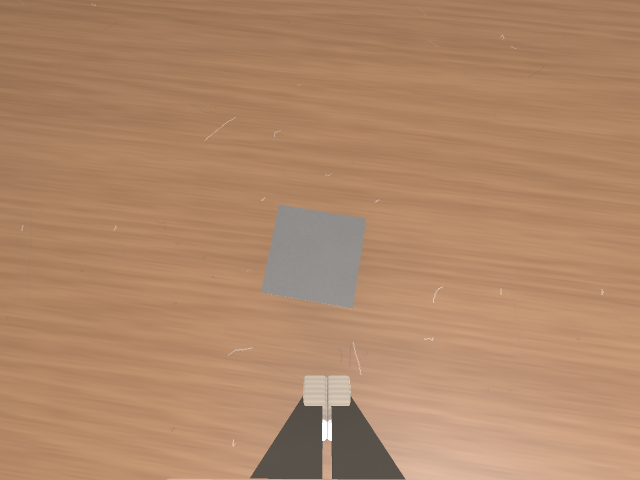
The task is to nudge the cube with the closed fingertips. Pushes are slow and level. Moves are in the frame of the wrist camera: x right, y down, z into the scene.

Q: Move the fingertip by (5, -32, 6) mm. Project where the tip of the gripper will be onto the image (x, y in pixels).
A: (339, 286)

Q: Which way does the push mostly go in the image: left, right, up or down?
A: up

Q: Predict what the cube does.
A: It slides, and turns counterclockwise by about 15° (seen from above).
